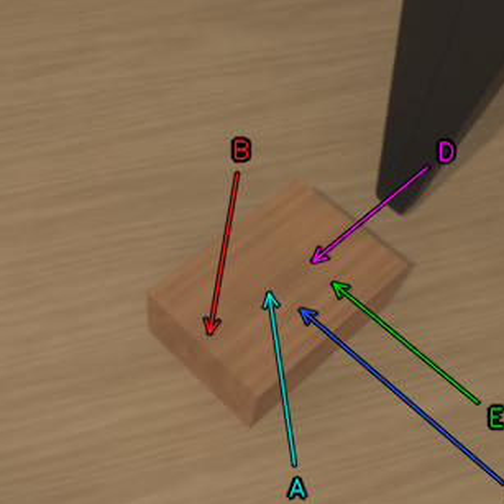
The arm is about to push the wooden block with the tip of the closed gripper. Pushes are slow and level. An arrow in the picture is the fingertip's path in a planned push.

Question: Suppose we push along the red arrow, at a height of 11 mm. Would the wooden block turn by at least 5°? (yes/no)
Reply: yes
